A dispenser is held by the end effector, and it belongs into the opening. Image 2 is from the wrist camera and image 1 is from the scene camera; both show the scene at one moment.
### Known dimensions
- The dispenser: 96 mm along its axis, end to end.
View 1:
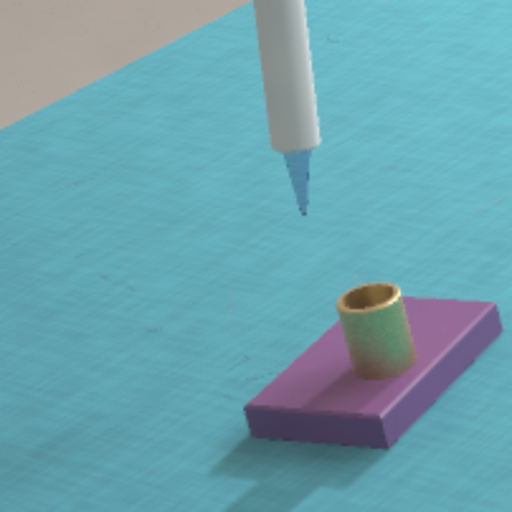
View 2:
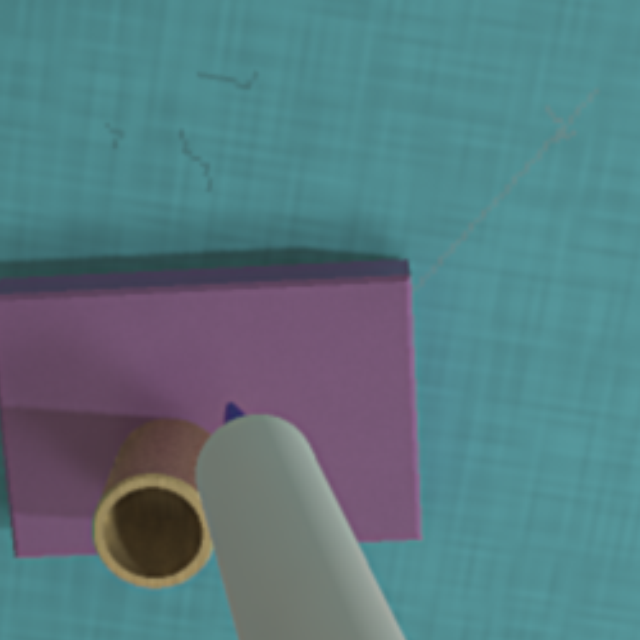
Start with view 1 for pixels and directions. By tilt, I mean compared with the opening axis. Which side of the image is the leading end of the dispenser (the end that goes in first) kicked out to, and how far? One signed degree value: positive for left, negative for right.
7.7°
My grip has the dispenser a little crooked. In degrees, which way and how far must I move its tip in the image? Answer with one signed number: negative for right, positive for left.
-7.7°
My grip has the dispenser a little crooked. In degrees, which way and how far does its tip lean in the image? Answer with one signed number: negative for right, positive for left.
7.7°
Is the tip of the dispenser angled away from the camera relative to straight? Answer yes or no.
no
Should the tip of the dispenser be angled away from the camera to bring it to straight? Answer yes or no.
yes
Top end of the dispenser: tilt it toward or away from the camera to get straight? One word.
toward
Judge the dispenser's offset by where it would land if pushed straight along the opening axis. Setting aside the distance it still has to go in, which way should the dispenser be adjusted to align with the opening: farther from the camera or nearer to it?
Nearer
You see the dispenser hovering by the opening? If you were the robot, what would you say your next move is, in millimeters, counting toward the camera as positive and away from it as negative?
+25.1 mm
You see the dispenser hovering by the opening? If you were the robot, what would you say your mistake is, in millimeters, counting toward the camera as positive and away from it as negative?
-25.1 mm
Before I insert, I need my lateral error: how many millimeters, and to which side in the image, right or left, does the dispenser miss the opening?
10.6 mm, left
